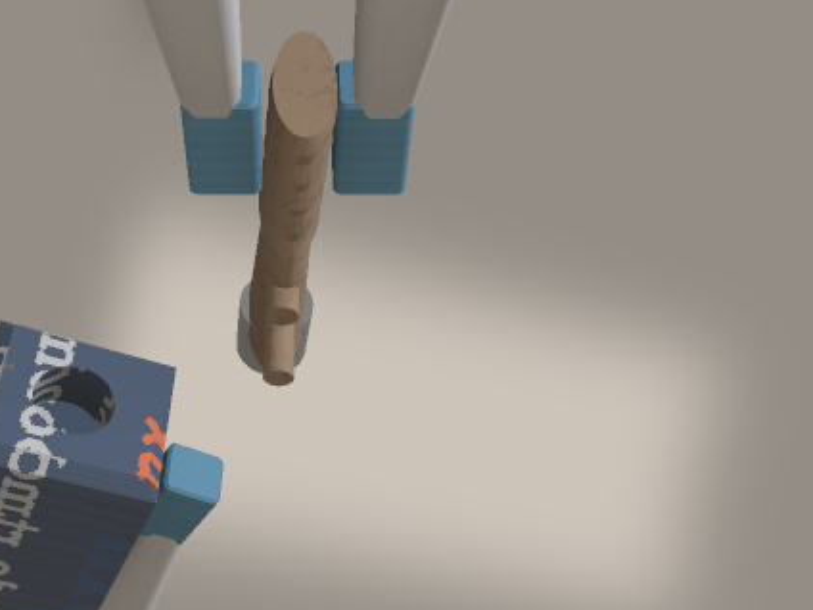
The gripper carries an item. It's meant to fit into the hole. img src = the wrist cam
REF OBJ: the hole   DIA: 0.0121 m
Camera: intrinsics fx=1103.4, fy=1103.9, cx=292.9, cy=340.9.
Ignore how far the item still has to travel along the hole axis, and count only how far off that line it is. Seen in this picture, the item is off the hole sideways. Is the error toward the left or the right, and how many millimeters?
Toward the right, 23.3 mm
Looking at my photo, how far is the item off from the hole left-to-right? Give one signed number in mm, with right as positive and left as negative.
+23.3 mm
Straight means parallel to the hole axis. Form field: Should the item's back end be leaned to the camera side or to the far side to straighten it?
The back end should be leaned 11° to the far side.
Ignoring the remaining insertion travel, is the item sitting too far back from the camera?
Yes.
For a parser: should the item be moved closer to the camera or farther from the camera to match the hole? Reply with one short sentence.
It should be moved closer to the camera.
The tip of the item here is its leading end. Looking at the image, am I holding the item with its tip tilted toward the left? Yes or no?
No
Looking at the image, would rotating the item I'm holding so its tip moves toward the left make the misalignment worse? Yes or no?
No
